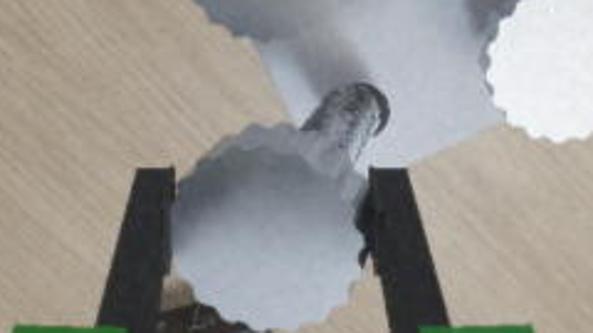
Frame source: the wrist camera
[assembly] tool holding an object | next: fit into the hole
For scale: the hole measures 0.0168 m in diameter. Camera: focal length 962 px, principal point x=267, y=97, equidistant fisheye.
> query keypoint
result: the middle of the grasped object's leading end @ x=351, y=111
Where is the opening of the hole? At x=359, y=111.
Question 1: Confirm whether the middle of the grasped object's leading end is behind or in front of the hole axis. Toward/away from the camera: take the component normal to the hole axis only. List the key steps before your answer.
Leading end at x=351, y=111, hole at x=359, y=111
Gap along the axis ≈ 7.7 mm
Pushed straight in, it lands at x=350, y=102
Its miss has a component of 9.9 px toward the viewer
Scale that way ≈ 3.49 px/mm
Offset = 9.9 / 3.49 = 2.8 mm
Final answer: In front

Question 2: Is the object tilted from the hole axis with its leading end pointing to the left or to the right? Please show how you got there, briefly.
Leading end at x=351, y=111
50 mm back along its center line: x=306, y=177
If it were straight, that would be at x=357, y=184
The difference has a component of 50.2 px to the left
At about 4.64 px/mm, that's 50.2 / 4.64 = 10.8 mm
Its tail end leans asin(10.8 / 50) = 12° that way, so its leading end points to the right
Final answer: Right

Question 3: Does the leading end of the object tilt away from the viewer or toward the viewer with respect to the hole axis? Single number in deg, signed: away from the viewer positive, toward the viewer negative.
+2
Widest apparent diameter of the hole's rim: 61 px
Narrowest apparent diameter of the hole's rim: 58 px
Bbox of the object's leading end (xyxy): [324, 85, 378, 137]
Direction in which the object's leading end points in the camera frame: [0.28, -0.27, 0.92]
